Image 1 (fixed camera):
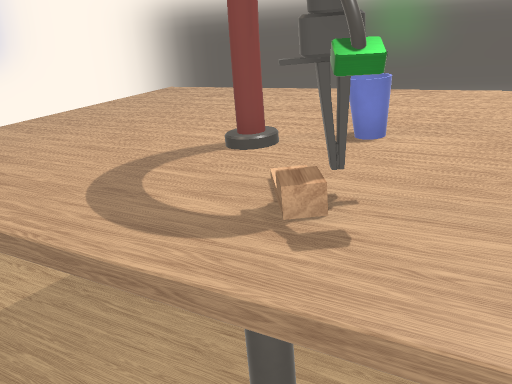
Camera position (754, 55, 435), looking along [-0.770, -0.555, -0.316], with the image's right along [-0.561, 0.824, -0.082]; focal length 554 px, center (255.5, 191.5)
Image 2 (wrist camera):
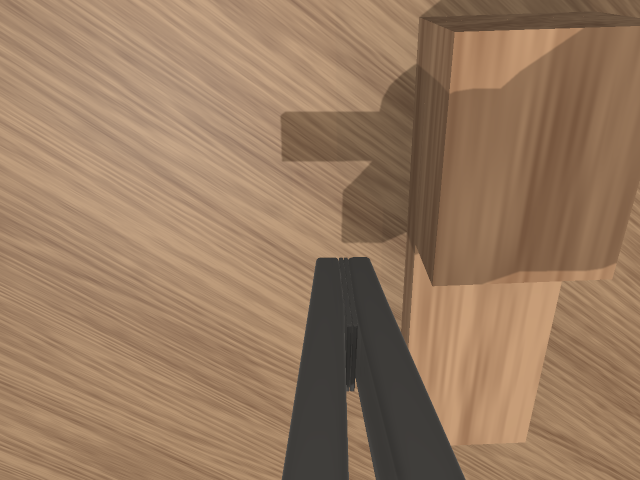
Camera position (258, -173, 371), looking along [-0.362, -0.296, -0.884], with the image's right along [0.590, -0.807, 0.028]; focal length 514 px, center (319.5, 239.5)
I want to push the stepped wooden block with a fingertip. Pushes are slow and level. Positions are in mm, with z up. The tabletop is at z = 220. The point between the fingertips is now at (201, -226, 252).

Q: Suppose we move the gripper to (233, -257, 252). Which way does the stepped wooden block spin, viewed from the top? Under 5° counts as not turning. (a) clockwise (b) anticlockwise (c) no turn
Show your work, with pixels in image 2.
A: The push goes from (342, 287) to (505, 259).
In image 2, it goes mostly right.
The center of mass is at (496, 227). Projected to the push's height, it's at (518, 257).
The push's line passes through the center of mass.
Pushing right, through the center of mass, slides it with almost no turn.
Answer: c
